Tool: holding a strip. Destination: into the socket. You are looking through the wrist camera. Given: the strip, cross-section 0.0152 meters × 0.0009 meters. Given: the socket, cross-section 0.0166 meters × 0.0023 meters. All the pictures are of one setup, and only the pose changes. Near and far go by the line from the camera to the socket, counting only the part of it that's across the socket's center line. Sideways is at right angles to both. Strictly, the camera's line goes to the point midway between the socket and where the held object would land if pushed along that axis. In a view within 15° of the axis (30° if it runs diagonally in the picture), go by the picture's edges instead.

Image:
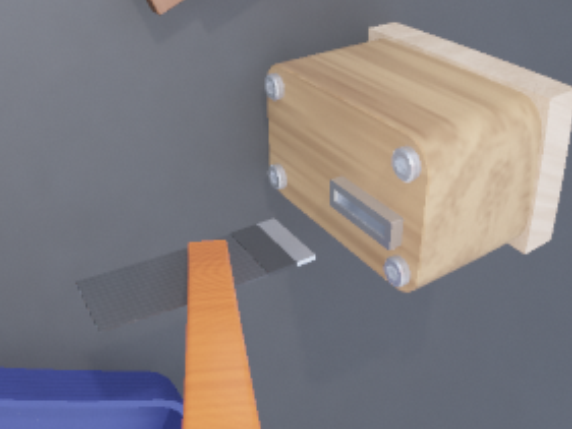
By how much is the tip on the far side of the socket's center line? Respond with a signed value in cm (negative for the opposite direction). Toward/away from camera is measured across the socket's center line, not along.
0.00
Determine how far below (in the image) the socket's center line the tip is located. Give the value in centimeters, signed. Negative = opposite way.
0.00
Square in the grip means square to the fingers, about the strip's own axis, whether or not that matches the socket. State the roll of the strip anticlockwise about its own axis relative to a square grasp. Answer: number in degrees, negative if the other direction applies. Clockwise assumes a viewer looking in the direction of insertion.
0.0
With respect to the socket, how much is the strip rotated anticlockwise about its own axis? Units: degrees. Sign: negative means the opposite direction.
0.0
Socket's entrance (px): (358, 213)

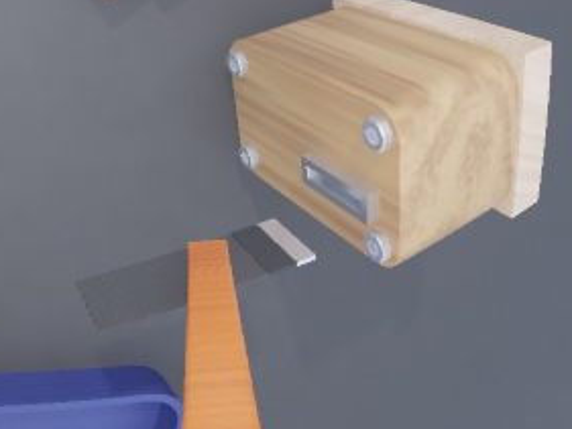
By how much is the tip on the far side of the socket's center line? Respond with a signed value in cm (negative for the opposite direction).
0.42
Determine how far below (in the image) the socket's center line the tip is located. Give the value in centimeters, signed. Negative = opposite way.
0.53
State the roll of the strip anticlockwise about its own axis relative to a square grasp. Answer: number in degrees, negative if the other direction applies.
0.0
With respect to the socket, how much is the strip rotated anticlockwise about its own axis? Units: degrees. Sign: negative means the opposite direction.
0.0
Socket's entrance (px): (333, 189)

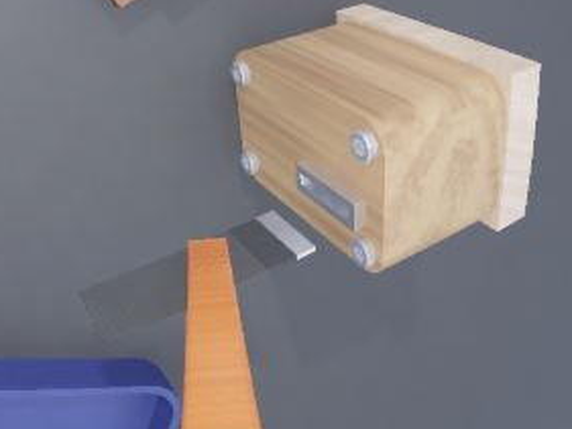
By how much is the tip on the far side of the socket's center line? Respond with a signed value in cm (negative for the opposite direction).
-0.43
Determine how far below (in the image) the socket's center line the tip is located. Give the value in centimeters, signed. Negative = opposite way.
0.39
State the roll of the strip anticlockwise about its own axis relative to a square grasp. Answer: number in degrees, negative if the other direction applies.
0.0
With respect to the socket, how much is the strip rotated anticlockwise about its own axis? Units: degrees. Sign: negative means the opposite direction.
0.0
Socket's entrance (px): (323, 196)

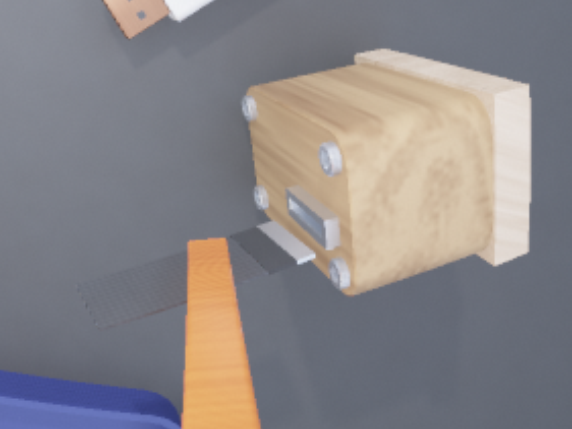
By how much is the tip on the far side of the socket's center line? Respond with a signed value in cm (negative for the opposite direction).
-0.76
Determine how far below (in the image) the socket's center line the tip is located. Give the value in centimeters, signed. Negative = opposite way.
0.34
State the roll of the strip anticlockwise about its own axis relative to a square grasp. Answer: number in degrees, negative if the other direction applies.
3.5
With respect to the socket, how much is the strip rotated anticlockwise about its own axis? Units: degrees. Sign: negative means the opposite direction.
-6.2
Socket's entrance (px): (305, 217)

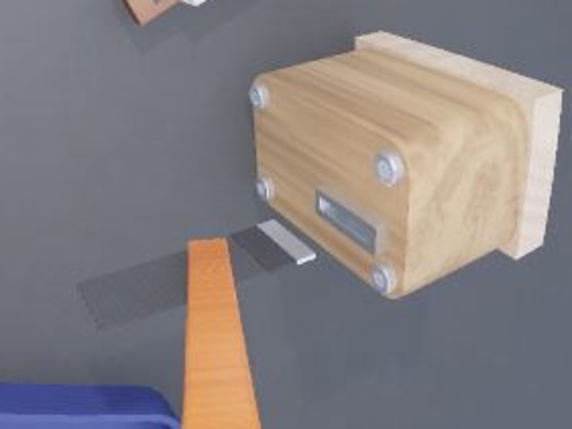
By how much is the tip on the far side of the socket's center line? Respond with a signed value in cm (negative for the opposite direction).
-0.03
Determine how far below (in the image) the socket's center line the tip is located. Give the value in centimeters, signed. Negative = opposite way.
-0.03
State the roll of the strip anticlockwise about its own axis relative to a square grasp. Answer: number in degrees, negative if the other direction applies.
2.3
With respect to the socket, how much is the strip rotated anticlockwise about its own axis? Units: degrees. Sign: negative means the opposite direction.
0.0
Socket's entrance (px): (343, 220)

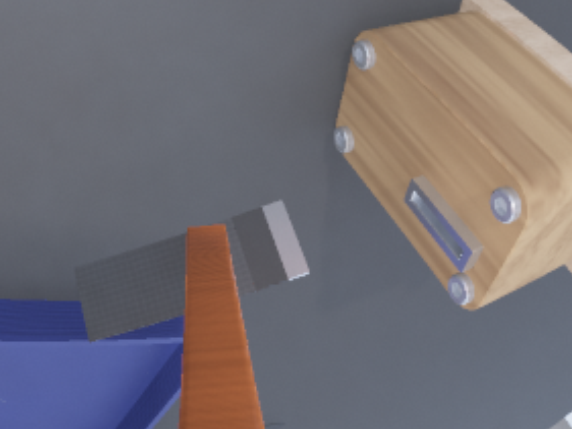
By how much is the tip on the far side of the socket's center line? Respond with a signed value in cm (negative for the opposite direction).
0.41
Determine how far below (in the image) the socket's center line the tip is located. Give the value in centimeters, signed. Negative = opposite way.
-0.67
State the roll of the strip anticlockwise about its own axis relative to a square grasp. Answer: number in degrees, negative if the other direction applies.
-32.1
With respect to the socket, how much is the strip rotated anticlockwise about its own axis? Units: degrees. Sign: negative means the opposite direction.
-13.1
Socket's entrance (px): (436, 224)

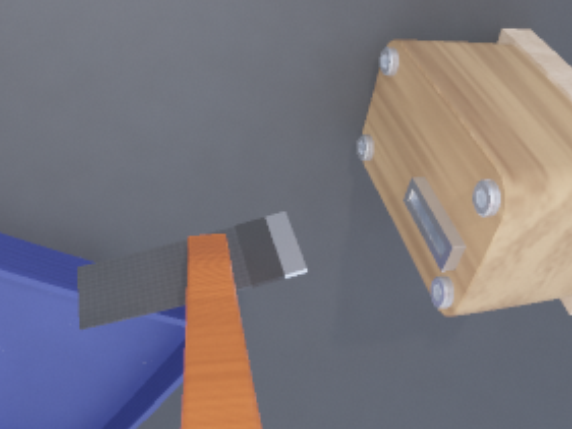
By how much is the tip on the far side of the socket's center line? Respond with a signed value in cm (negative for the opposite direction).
-0.03
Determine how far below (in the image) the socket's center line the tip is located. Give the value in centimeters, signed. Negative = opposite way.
0.17
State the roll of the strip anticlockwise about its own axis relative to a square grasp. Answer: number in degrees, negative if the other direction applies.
-11.8
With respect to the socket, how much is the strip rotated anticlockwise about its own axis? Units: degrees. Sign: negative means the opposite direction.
0.0
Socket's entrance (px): (426, 222)

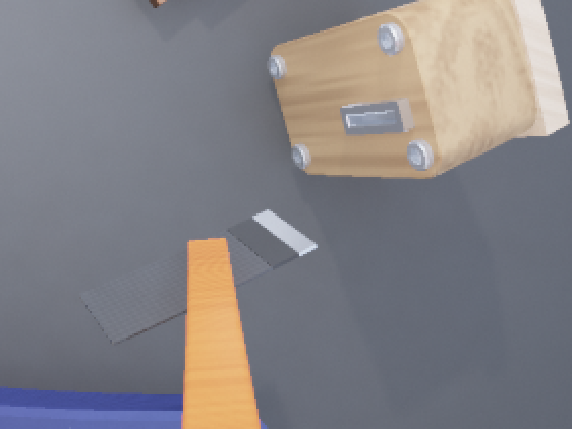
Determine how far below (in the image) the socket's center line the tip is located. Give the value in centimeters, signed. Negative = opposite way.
1.46
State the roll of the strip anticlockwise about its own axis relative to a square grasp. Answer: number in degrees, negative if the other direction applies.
-0.8
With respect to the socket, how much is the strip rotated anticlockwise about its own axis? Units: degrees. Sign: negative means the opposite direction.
-23.7
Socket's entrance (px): (370, 119)
